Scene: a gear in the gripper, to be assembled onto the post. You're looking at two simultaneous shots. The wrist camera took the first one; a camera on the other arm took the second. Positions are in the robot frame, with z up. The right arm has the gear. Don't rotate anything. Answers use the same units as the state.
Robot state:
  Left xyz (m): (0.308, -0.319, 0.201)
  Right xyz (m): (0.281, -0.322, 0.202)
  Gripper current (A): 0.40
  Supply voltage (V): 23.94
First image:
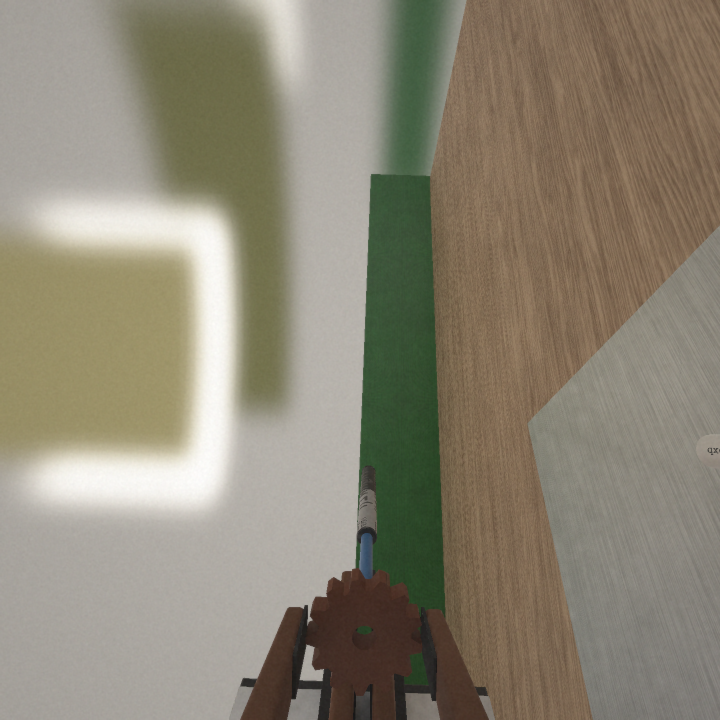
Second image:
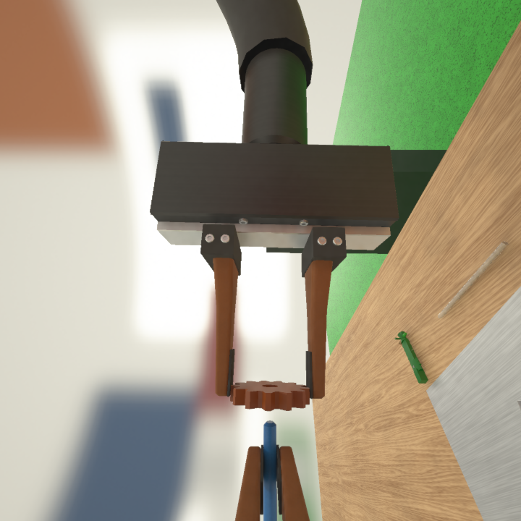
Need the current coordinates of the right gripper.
(0.281, -0.322, 0.202)
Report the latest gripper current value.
0.40 A
